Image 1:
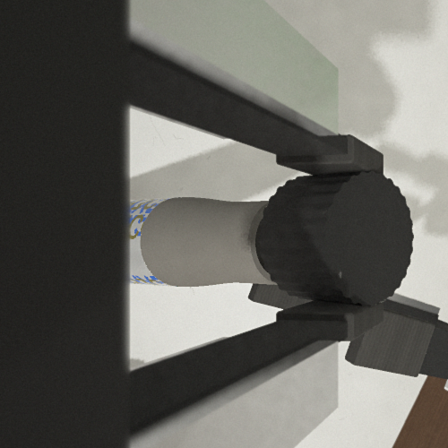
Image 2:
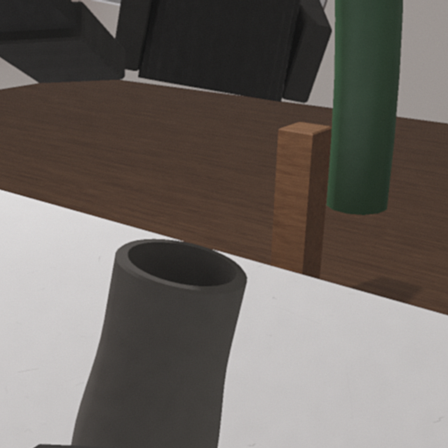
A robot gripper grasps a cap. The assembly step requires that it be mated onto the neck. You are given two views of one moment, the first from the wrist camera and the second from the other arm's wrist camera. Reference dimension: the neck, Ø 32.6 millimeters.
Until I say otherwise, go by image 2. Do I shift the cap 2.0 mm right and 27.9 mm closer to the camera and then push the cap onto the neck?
No. Tilt the cap's rear end 7 degrees closer to the camera, pivoting on its leading end. Then make that move, and slide it straight on.
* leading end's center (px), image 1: (309, 237)
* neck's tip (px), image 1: (281, 242)
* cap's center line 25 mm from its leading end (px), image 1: (371, 238)
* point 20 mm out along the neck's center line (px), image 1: (322, 242)
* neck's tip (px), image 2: (182, 262)
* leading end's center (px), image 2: (209, 89)
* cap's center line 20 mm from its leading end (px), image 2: (223, 9)
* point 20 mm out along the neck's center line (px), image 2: (198, 183)
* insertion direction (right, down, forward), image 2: [-0.19, 0.92, 0.35]
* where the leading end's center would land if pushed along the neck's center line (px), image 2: (181, 226)
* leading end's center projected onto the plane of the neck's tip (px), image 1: (222, 237)
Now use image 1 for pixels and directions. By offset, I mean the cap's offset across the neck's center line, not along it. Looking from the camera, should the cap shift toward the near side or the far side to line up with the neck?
Far side
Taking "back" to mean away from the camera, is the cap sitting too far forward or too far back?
too far forward
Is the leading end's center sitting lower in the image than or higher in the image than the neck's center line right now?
higher
